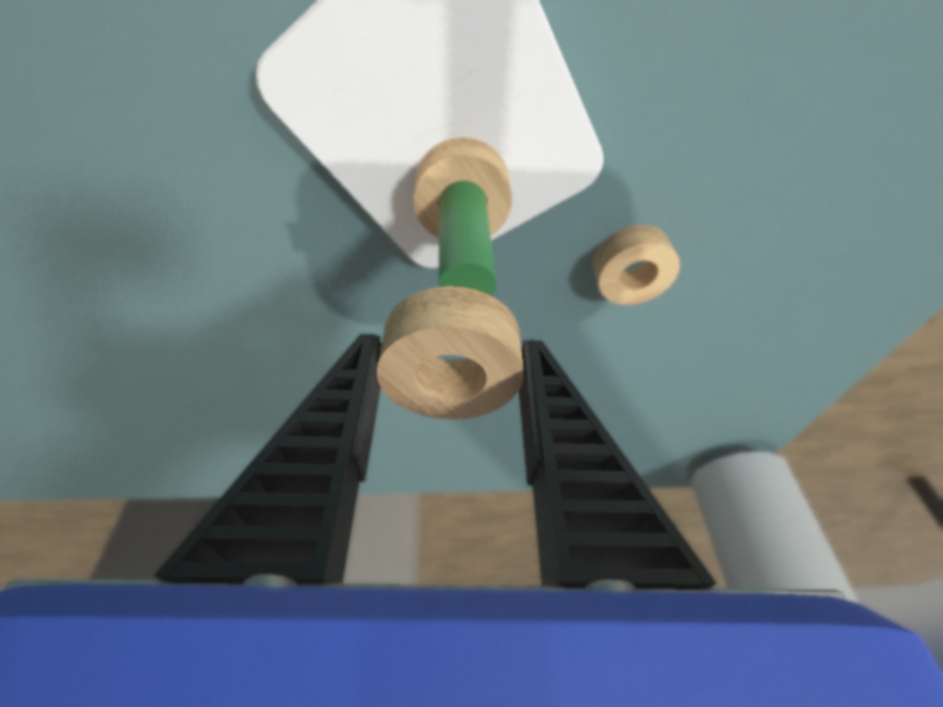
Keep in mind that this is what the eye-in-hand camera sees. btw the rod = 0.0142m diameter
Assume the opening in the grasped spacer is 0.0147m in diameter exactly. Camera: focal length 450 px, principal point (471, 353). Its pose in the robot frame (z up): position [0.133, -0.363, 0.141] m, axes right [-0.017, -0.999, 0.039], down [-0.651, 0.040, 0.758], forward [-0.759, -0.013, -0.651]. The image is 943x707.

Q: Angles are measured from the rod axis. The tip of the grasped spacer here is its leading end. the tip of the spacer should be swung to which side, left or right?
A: left
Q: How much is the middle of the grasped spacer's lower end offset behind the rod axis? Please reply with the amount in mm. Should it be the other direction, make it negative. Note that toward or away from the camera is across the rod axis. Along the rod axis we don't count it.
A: 0
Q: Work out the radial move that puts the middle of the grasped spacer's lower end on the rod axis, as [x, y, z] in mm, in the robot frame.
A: [-0.4, -3.9, 0.0]
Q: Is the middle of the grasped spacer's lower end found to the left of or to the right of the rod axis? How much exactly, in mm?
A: left, 4 mm
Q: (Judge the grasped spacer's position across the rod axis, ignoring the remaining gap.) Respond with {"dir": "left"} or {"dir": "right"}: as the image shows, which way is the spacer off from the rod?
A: {"dir": "left"}
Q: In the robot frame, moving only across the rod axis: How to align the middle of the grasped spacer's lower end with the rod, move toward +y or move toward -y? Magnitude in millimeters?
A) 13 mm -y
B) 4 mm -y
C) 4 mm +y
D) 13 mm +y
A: B
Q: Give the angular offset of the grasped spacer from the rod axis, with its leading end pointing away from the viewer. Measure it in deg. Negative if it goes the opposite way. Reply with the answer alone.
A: +1
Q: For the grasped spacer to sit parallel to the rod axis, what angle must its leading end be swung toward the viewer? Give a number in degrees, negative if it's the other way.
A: +1
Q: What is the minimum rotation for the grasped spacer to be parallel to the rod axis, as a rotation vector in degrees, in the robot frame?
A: [2, -1, 0]
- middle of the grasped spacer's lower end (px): (452, 337)
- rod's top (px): (467, 286)
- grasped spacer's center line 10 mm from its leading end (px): (450, 373)
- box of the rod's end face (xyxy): [438, 263, 496, 308]
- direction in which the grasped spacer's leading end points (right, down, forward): [0.00, -0.74, 0.67]
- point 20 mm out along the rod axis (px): (470, 348)
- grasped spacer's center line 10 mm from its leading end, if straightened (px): (452, 374)
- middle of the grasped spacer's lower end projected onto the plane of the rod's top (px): (451, 286)
